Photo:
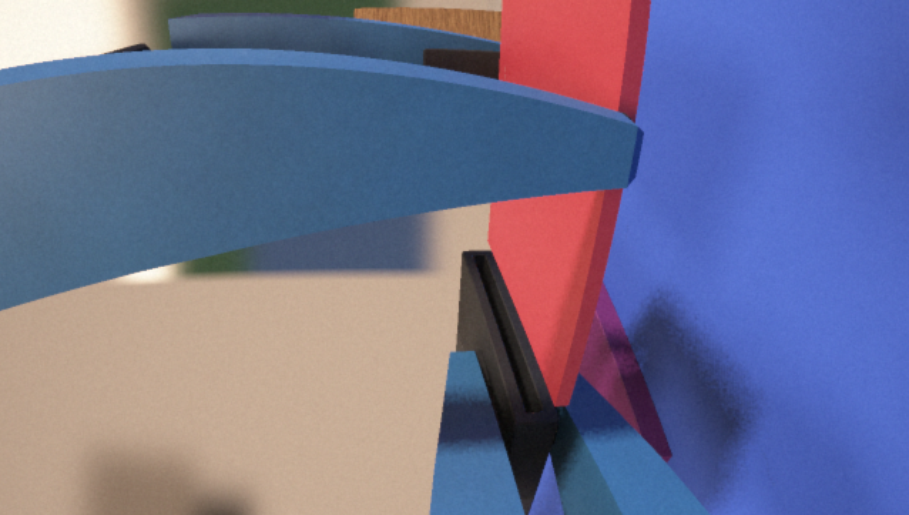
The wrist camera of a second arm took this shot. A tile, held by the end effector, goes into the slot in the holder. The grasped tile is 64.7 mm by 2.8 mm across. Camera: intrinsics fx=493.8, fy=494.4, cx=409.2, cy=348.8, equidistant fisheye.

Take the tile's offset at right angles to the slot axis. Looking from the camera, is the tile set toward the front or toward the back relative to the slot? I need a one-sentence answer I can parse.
It is set toward the front.

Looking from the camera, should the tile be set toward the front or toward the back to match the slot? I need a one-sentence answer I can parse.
It should be set toward the back.

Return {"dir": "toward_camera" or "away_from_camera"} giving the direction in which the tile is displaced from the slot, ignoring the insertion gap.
{"dir": "toward_camera"}

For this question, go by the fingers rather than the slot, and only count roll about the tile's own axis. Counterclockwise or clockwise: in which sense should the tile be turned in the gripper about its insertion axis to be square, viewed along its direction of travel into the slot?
Clockwise

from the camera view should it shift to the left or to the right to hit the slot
to the left

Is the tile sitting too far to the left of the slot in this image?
No
